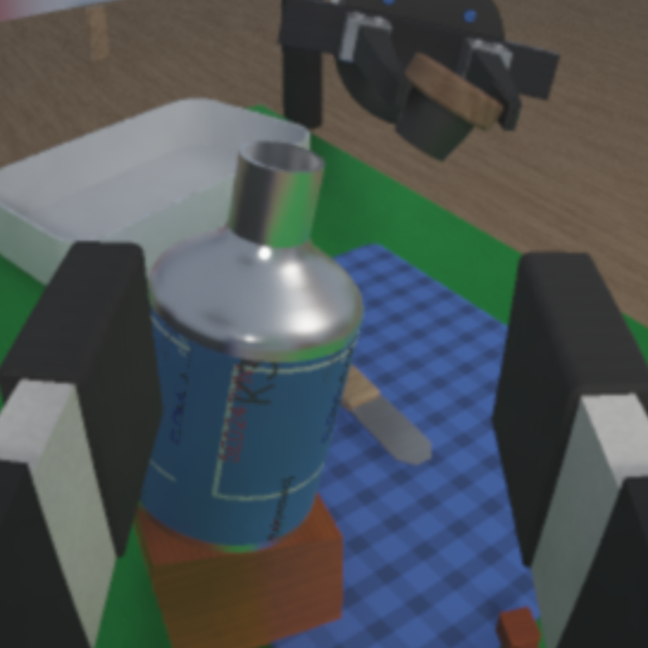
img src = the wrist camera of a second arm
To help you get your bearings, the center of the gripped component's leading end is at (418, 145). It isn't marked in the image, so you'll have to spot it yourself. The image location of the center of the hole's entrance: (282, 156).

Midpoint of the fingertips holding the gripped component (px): (457, 106)
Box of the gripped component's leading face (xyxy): [394, 129, 443, 161]
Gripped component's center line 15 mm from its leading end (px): (445, 104)
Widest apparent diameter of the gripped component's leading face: 59 px
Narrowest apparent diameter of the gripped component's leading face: 7 px
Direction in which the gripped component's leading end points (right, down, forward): [-0.52, 0.82, 0.24]
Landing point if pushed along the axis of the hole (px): (411, 176)
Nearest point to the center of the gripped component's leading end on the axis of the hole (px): (288, 124)
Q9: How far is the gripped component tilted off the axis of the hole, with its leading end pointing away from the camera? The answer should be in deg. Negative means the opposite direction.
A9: -7
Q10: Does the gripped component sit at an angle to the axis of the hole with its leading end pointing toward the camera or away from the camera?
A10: Toward
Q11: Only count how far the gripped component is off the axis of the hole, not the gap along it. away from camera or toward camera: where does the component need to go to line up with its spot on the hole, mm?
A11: toward camera, 8 mm
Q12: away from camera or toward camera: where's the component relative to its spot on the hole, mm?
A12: away from camera, 8 mm
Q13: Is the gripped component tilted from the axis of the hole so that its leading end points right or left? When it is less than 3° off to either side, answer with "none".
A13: Left
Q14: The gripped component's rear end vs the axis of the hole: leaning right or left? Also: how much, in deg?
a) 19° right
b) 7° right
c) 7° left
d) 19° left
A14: a
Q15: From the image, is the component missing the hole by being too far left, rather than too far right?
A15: No
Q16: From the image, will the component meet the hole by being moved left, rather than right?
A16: Yes
